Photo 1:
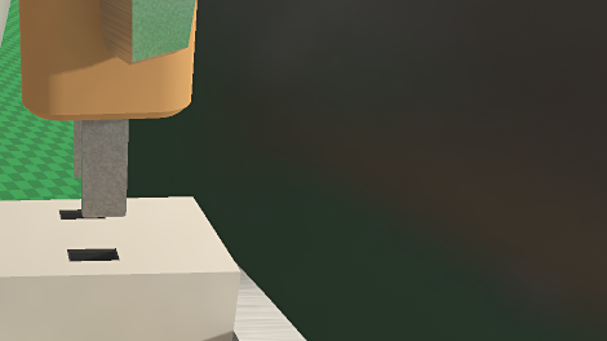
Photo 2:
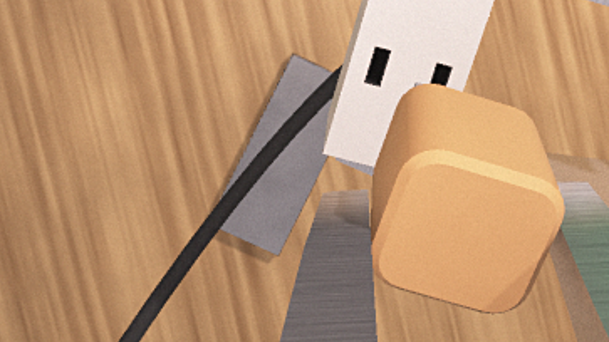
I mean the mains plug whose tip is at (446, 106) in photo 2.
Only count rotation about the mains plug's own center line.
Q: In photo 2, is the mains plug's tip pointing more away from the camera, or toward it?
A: away
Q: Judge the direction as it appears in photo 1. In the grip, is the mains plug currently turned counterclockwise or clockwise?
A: clockwise
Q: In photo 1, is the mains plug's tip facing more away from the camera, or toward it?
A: away
